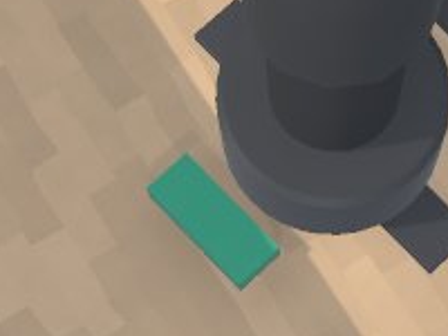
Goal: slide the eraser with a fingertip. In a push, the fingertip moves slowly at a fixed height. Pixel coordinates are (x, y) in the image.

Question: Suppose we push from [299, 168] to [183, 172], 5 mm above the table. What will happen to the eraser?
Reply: It slides, and turns counterclockwise by about 20° (seen from above).
